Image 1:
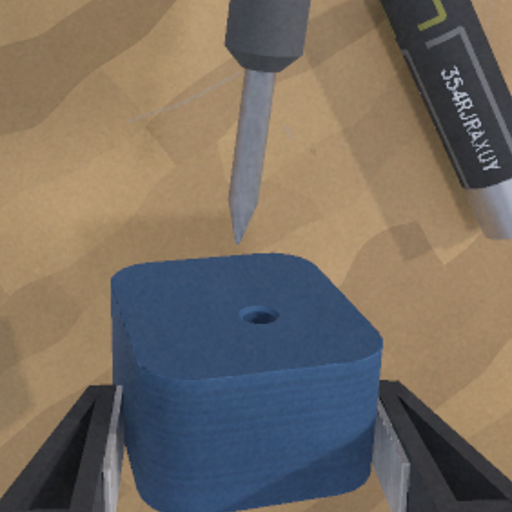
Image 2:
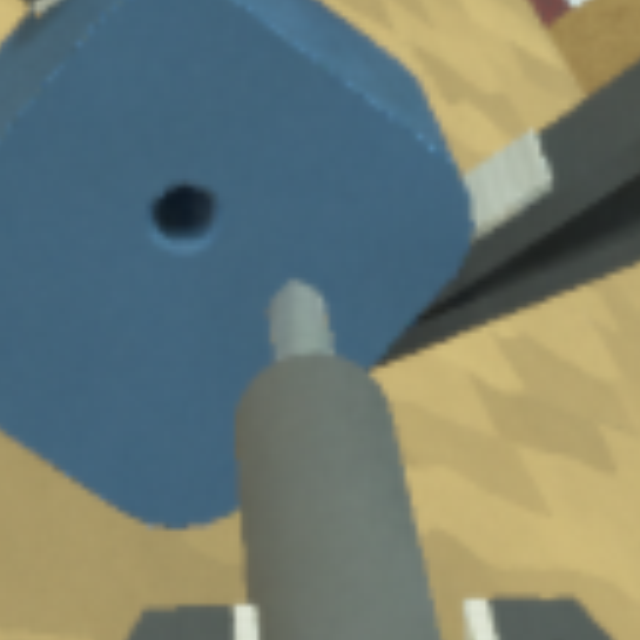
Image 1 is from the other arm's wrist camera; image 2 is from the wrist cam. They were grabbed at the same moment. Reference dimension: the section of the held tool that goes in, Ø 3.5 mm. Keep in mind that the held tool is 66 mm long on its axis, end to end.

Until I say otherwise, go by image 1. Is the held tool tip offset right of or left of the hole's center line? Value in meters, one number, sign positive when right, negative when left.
-0.0029

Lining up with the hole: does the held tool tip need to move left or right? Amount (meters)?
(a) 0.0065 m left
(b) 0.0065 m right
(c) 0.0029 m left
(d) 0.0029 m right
d

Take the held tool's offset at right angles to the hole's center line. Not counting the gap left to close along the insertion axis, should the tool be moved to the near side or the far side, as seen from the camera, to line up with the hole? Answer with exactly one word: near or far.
far

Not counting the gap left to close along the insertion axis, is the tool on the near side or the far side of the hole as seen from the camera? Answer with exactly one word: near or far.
near

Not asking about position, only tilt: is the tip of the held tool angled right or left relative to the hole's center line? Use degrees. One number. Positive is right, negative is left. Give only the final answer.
-6

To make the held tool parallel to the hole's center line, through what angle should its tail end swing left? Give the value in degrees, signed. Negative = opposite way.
6
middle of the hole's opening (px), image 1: [258, 314]
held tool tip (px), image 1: [237, 243]
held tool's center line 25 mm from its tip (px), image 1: [266, 25]
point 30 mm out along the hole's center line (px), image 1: [268, 77]
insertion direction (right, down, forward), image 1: [-0.02, 0.94, 0.33]
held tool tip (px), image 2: [293, 282]
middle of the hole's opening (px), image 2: [184, 217]
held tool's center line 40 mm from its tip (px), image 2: [334, 574]
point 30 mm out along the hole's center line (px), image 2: [222, 431]
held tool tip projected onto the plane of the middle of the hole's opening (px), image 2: [274, 209]
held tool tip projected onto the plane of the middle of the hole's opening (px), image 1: [234, 332]

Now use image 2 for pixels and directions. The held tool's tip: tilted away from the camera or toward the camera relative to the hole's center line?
away

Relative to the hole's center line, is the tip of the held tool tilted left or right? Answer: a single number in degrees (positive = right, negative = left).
2

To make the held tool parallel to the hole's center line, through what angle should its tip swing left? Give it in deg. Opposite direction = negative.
2
